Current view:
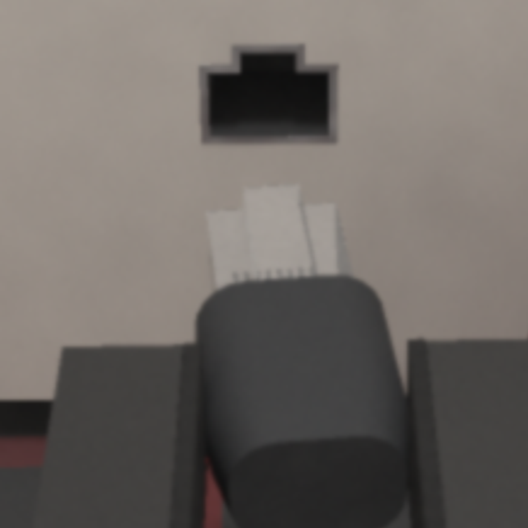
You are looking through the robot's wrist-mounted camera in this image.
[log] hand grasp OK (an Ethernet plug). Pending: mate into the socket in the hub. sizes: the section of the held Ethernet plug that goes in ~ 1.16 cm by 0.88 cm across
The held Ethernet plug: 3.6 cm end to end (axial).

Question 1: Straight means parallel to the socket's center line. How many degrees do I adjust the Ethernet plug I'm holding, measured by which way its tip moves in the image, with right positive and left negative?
6°
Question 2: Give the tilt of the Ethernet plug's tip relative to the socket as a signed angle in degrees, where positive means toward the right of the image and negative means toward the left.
-6°
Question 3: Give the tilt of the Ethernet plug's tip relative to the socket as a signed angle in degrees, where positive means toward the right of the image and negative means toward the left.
-6°
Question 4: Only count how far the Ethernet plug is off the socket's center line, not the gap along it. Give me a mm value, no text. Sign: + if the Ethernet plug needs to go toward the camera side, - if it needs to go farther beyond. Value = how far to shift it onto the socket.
-0.7
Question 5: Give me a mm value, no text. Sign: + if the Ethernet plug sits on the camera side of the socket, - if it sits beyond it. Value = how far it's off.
0.7
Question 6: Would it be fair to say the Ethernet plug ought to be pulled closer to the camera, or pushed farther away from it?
pushed
